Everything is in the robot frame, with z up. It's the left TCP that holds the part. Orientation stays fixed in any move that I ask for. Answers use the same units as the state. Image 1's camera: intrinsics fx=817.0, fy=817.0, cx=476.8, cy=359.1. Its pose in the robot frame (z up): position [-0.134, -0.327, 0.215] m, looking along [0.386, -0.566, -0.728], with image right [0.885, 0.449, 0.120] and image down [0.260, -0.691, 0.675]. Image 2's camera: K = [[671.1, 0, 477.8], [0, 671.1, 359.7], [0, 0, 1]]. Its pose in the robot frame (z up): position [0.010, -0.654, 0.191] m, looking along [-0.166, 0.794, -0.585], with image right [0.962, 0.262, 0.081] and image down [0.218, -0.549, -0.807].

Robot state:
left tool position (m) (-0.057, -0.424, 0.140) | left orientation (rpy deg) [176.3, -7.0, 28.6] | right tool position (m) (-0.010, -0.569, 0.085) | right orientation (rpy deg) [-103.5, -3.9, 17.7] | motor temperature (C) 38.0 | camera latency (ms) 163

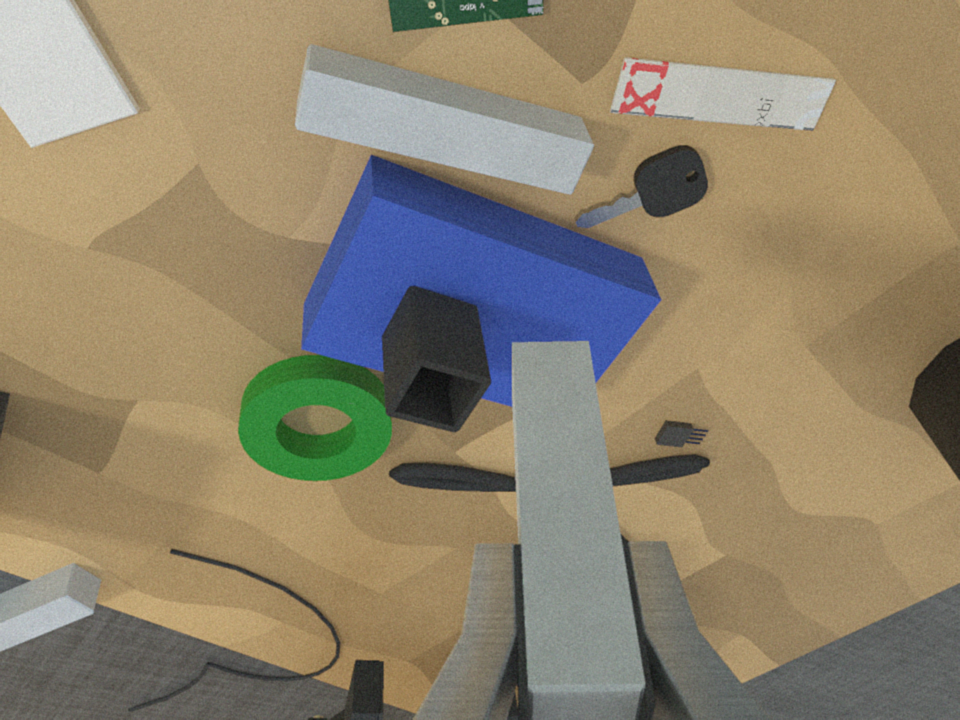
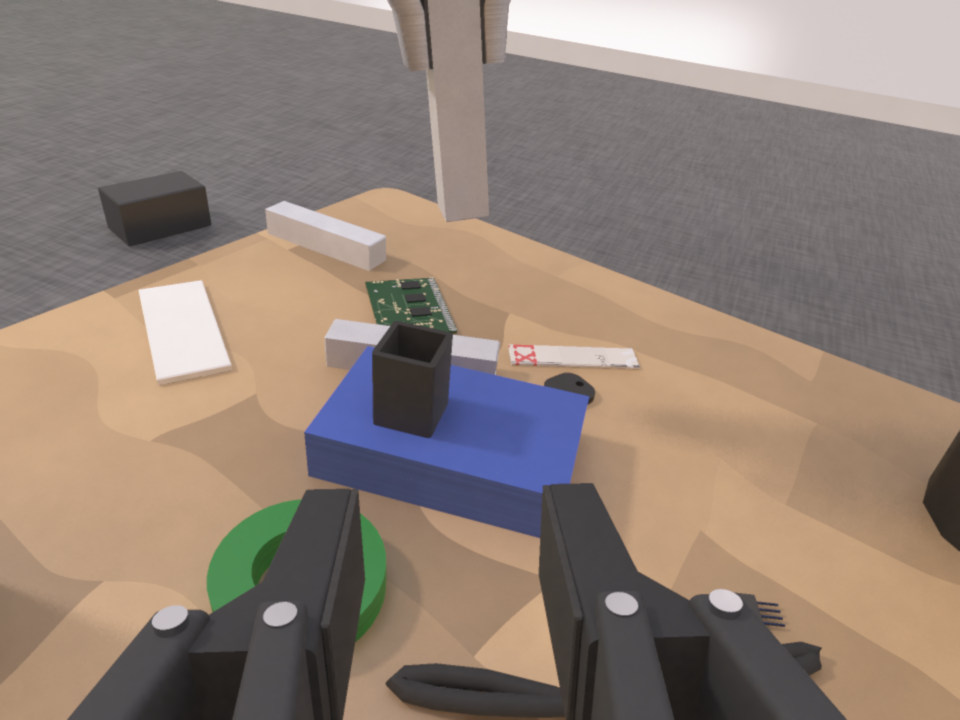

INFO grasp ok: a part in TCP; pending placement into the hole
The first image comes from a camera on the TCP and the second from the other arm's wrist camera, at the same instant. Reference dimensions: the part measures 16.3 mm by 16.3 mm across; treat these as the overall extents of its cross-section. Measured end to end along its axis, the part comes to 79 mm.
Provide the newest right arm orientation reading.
[-103.5, -3.9, 17.7]
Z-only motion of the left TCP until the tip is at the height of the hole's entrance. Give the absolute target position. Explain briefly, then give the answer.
Now at (-0.057, -0.424, 0.140)
Move by (0.000, 0.000, -0.032)
x: -0.057 + 0.000 = -0.057
y: -0.424 + 0.000 = -0.424
z: 0.140 - 0.032 = 0.108
So: (-0.057, -0.424, 0.108)
